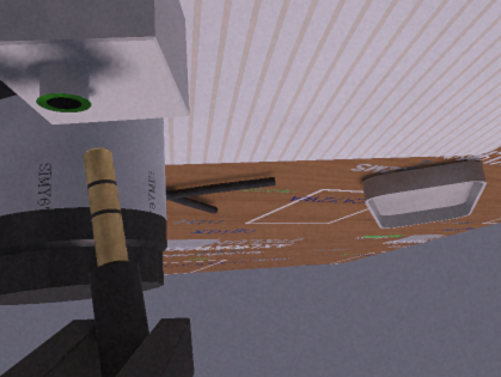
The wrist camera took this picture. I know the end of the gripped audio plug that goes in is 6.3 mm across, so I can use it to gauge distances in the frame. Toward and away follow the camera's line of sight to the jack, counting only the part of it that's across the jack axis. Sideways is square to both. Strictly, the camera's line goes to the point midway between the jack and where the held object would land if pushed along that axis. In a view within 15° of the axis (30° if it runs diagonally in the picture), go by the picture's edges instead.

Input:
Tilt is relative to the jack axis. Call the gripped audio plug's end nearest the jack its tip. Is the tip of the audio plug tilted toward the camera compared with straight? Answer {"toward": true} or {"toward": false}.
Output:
{"toward": false}
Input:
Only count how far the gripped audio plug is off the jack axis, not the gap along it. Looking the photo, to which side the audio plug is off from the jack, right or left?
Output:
Right
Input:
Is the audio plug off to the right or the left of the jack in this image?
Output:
The right
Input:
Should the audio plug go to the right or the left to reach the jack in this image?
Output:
The left
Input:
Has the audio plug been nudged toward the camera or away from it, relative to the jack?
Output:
Away from it
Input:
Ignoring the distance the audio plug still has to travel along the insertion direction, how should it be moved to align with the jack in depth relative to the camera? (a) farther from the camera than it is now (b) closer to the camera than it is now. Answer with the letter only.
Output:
b
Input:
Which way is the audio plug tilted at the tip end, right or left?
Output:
Left
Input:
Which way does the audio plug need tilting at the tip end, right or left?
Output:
Right
